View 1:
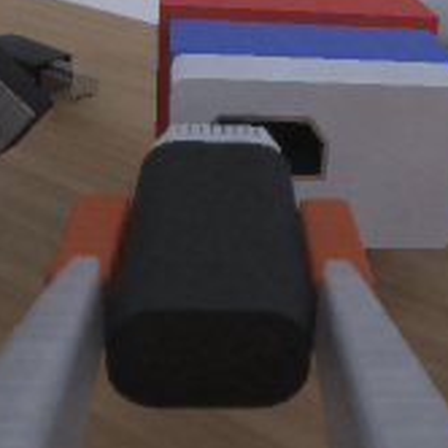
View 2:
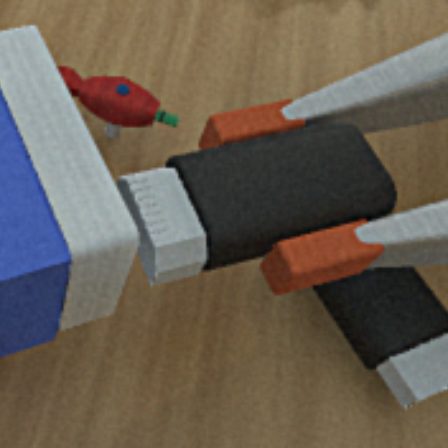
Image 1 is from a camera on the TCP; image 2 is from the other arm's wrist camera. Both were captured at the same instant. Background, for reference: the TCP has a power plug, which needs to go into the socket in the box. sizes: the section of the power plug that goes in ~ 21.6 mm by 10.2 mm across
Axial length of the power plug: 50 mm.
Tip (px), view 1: (216, 151)
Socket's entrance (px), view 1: (262, 148)
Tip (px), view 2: (135, 225)
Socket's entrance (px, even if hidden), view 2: (94, 201)
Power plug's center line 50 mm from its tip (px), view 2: (359, 172)
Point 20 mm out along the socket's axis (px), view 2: (183, 176)
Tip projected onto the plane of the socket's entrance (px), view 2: (112, 232)
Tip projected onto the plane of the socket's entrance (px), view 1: (215, 139)
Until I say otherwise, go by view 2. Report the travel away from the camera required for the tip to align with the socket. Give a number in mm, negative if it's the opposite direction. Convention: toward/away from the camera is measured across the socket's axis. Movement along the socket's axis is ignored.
5
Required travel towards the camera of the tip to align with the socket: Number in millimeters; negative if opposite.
-5
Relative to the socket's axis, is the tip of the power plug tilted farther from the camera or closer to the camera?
Farther
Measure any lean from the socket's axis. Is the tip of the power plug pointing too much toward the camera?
No
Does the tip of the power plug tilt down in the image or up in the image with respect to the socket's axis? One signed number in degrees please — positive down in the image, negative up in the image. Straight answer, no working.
-2.7
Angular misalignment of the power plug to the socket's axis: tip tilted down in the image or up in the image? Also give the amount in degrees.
Up, 2.7 degrees
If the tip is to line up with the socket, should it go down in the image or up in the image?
Up
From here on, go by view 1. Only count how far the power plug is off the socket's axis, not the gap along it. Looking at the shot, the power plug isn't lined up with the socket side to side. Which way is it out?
Left
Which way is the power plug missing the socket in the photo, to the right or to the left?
It's missing it to the left.
